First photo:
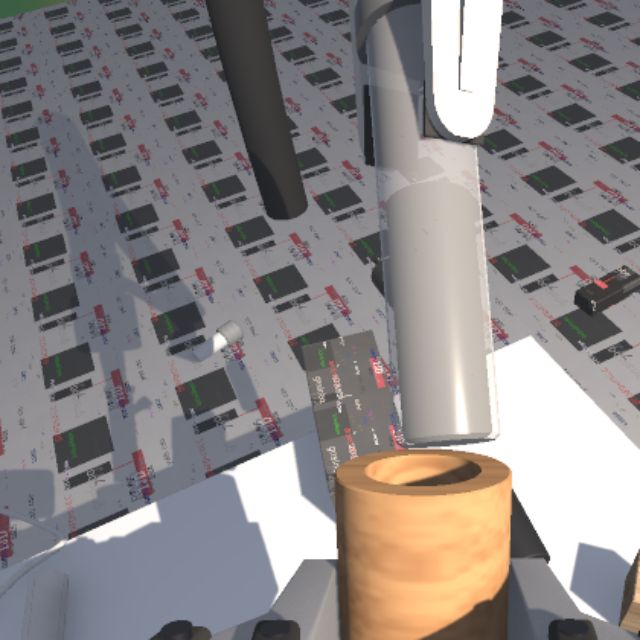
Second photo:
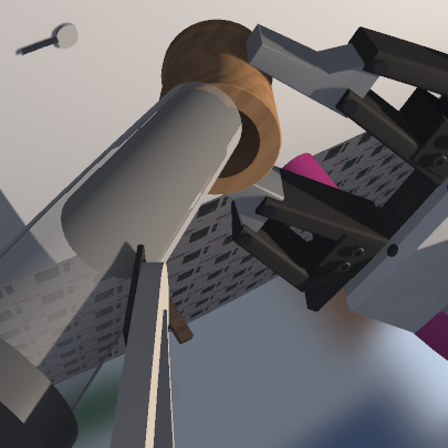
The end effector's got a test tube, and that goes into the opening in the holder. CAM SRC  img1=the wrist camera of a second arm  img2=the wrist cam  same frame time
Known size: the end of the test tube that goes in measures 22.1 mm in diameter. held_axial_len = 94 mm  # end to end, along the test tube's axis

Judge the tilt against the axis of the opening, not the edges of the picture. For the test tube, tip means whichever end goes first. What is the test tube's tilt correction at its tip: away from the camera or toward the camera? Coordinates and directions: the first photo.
The tip needs 17° away from the camera.
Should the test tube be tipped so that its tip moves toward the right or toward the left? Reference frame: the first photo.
Its tip should move toward the left.
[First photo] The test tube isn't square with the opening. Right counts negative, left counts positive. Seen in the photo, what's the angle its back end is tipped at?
4°
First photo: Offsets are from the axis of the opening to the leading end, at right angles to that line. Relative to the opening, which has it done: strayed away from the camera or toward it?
away
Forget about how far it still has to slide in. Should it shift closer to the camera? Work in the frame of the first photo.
Yes
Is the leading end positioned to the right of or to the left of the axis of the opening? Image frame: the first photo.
right
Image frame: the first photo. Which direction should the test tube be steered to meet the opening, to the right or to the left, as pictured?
It should be steered to the left.
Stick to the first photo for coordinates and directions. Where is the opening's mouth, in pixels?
[422, 468]
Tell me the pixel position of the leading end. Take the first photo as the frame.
[448, 443]
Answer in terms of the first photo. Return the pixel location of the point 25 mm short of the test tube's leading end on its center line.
[439, 326]
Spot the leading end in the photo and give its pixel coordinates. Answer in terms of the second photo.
[200, 121]
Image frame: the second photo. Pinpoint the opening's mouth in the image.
[216, 143]
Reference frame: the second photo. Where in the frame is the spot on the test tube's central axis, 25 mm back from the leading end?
[164, 166]
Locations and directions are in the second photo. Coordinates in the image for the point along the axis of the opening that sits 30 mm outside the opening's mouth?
[216, 213]
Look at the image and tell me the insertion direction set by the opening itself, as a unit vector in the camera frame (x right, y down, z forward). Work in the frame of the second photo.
[-0.01, -0.49, 0.87]
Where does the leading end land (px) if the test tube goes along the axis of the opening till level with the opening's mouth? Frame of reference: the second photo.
[201, 115]
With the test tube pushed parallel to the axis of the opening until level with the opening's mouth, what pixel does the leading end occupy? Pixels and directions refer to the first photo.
[448, 458]
